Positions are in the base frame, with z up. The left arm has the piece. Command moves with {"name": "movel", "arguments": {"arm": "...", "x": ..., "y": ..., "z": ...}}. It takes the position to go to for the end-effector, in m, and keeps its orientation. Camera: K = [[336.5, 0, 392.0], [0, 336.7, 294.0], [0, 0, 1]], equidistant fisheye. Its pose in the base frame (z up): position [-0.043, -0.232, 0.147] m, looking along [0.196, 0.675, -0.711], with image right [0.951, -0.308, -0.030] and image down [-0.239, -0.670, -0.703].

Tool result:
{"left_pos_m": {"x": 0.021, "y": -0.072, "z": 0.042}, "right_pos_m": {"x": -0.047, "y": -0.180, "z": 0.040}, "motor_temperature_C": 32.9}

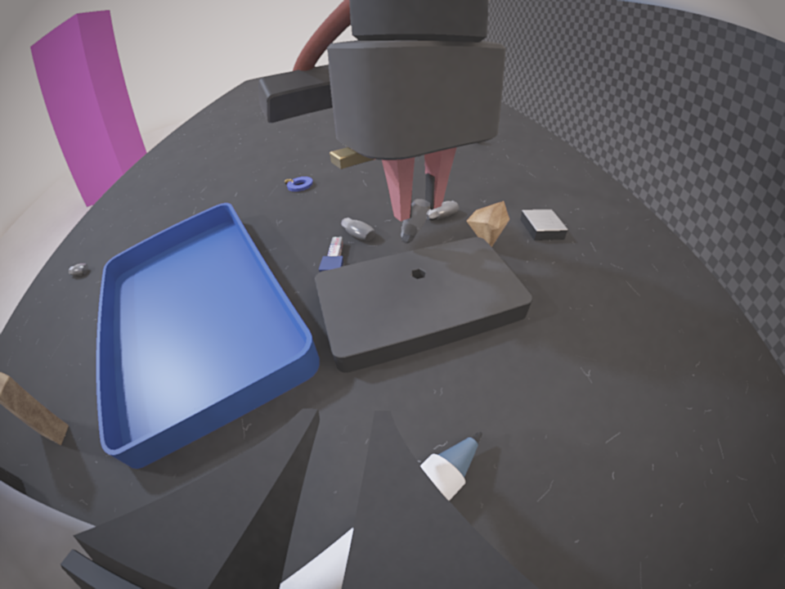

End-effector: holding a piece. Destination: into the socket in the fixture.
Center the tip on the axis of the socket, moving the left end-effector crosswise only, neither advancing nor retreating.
{"name": "movel", "arguments": {"arm": "left", "x": 0.020, "y": -0.097, "z": 0.042}}

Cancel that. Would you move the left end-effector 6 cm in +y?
{"name": "movel", "arguments": {"arm": "left", "x": 0.021, "y": -0.012, "z": 0.042}}
